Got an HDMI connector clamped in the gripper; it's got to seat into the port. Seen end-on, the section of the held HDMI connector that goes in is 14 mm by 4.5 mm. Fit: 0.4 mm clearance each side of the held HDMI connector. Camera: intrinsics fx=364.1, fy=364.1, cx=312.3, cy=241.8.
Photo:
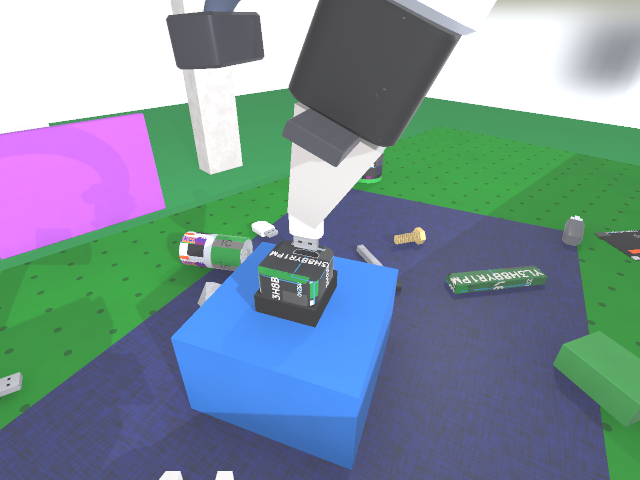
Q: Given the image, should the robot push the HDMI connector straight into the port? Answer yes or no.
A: Yes. It's lined up and straight, so slide it straight in.
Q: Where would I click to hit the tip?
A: (306, 247)
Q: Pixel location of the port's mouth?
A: (306, 253)
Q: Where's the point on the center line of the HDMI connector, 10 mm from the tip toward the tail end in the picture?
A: (306, 232)
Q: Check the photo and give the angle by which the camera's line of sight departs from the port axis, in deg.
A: 57°
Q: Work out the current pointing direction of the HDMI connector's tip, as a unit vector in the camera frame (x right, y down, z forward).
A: [0.01, 0.85, 0.52]
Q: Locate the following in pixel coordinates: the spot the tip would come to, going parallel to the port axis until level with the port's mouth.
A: (306, 252)
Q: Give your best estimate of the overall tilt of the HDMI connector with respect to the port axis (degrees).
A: 0°
